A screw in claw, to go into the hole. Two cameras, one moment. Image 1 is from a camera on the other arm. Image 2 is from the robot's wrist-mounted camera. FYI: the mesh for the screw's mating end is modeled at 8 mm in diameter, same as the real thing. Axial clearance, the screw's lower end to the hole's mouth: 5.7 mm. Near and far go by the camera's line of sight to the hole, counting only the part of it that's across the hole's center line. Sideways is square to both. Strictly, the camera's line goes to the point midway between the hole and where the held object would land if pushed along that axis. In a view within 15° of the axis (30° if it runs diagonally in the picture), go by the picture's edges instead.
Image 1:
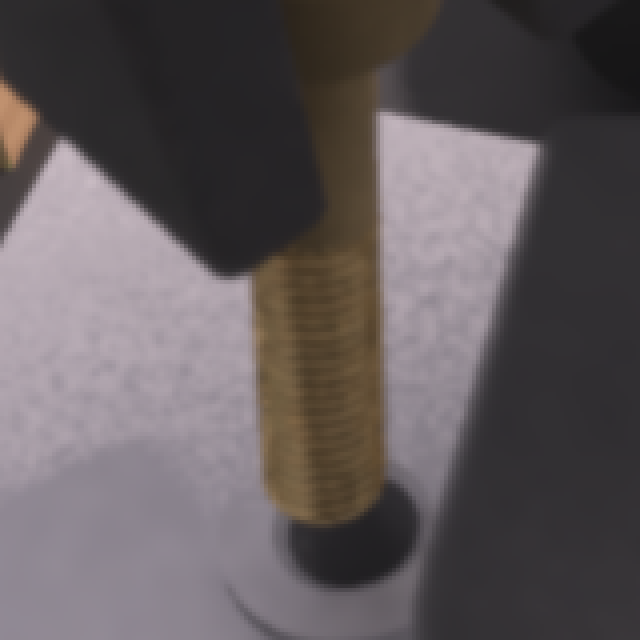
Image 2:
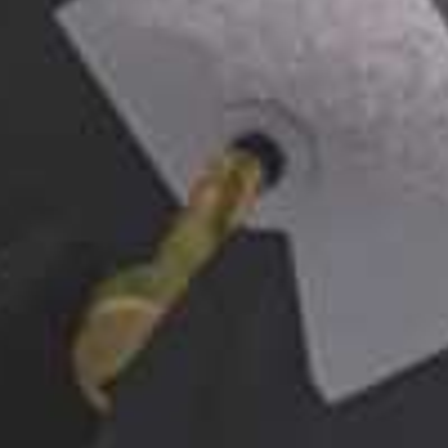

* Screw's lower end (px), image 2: (234,175)
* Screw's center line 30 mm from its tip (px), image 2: (184,276)
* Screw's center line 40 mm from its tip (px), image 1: (305,27)
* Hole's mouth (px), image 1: (352,522)
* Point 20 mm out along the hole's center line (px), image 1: (307,349)
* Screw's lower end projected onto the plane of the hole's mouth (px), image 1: (337,524)
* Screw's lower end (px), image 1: (325,477)
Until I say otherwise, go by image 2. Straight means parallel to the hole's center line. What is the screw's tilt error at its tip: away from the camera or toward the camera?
The tip is off by 6° away from the camera.
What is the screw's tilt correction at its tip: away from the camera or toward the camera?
The tip needs 6° toward the camera.
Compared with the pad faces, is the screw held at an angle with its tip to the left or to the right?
Left
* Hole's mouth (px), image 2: (253,163)
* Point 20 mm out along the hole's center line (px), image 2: (202,224)
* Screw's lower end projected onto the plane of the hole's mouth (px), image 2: (248,159)
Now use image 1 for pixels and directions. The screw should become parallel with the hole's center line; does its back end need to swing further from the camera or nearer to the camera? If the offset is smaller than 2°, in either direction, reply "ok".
Nearer
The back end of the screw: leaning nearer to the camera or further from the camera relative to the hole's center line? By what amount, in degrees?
Further, 4°
